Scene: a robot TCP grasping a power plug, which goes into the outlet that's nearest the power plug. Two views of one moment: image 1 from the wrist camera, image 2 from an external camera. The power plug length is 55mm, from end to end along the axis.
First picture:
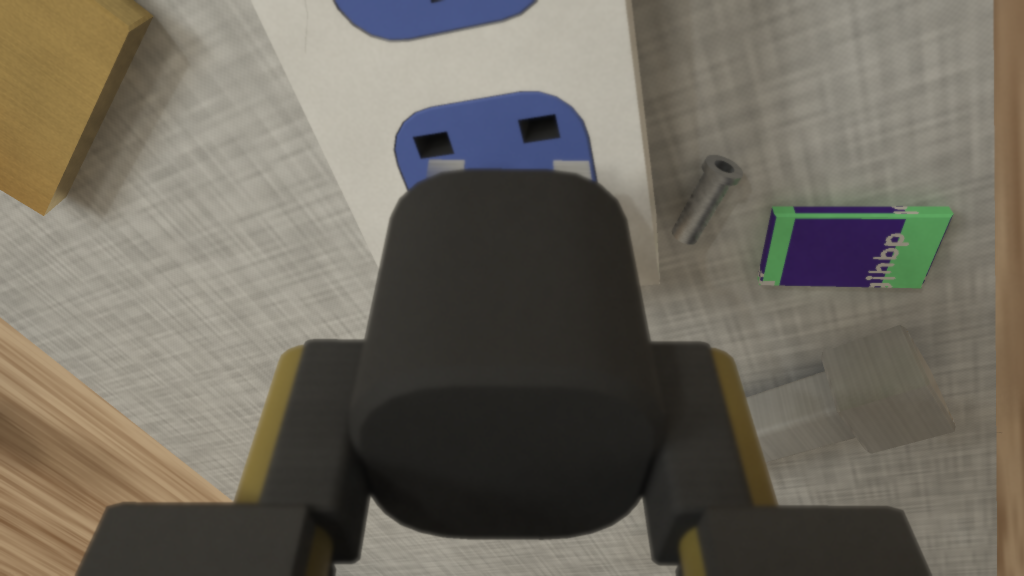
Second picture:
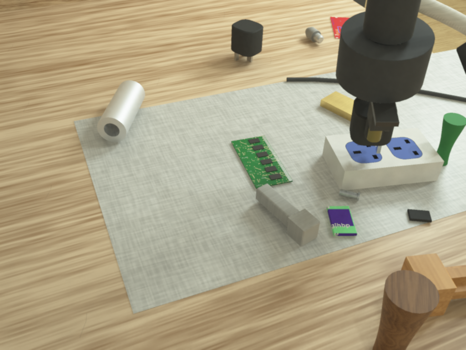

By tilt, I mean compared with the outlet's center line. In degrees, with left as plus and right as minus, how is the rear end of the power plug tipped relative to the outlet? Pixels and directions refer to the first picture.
-8°

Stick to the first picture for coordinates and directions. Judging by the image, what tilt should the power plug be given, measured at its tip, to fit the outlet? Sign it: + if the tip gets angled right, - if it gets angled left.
8°

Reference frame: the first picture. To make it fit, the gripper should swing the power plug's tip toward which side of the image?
Right

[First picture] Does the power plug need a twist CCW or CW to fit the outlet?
It needs a 15° twist CCW.

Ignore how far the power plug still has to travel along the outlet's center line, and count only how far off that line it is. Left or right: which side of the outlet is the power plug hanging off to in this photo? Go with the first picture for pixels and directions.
right

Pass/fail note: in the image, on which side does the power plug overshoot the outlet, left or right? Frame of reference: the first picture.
Right

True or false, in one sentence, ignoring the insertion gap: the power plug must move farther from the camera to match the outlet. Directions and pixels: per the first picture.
True, it must move farther from the camera.

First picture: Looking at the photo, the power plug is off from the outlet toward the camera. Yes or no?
Yes

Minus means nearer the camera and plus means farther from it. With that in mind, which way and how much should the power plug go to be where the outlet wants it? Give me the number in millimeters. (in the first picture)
+2 mm

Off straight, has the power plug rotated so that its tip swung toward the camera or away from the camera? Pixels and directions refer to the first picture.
Toward the camera

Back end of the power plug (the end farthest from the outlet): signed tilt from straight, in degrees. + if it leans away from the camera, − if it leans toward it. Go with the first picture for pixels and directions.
2°

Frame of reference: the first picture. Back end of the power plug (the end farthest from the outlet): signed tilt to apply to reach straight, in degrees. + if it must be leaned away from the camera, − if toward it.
-2°
